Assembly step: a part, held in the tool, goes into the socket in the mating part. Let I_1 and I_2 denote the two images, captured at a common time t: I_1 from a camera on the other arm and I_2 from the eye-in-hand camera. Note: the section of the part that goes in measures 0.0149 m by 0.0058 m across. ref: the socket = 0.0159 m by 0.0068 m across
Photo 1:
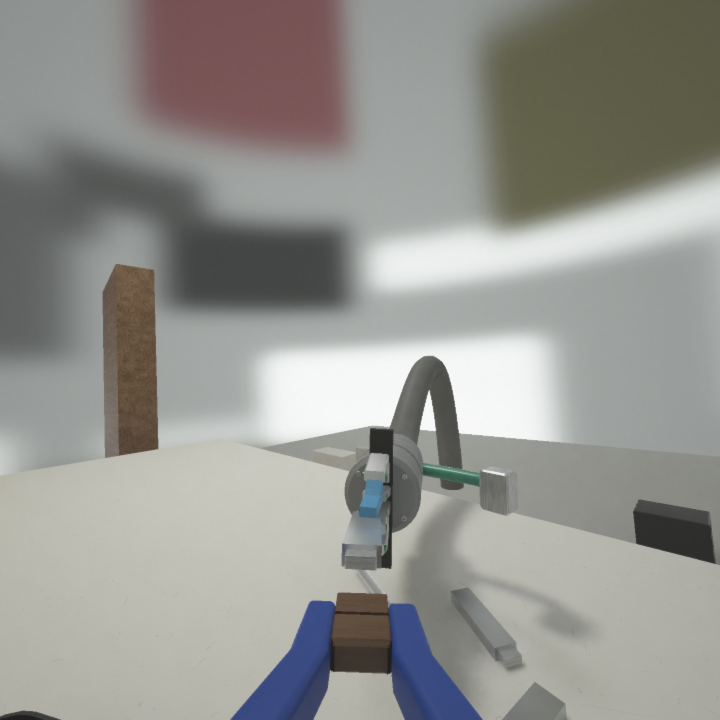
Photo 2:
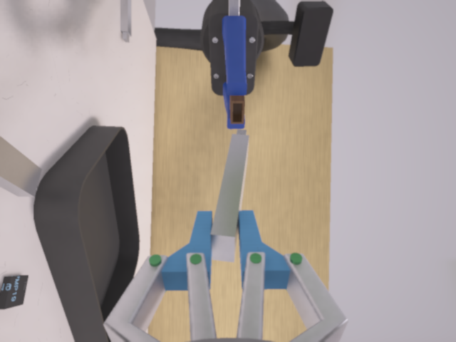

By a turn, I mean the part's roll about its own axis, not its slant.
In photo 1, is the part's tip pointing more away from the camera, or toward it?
Toward
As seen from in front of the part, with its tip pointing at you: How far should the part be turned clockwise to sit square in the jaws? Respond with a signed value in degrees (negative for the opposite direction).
0
